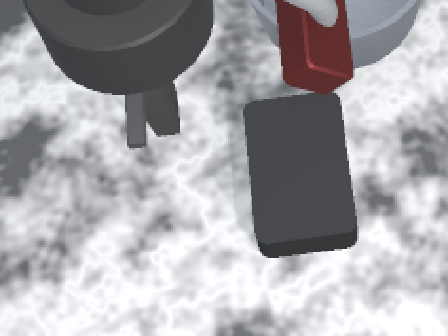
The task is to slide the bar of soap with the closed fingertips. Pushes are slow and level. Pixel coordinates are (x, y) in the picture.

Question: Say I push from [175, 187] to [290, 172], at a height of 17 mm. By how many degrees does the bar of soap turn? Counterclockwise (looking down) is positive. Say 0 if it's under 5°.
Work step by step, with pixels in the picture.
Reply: In the picture, it goes mostly right.
The center of mass is at [300, 173].
The push's line passes through the center of mass.
Pushing right, through the center of mass, slides it with almost no turn.
Answer: 0
